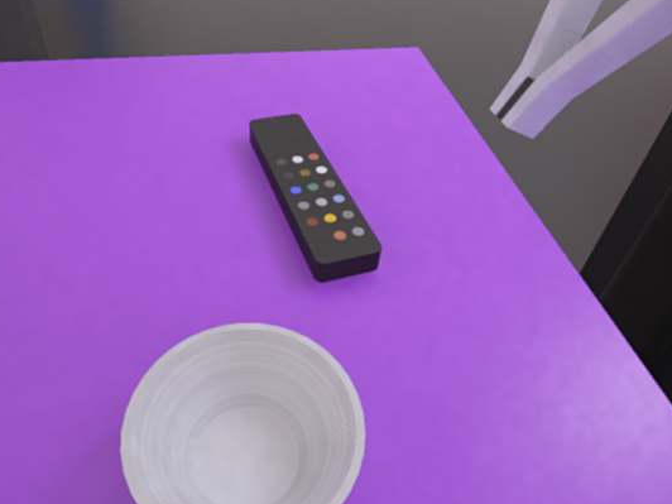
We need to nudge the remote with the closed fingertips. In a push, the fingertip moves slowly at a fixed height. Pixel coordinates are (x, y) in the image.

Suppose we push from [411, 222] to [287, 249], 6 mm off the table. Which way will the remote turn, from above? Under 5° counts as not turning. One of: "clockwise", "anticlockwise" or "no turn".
clockwise

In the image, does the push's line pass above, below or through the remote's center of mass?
Below it

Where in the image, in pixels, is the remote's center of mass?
[306, 186]

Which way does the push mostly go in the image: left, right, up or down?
left
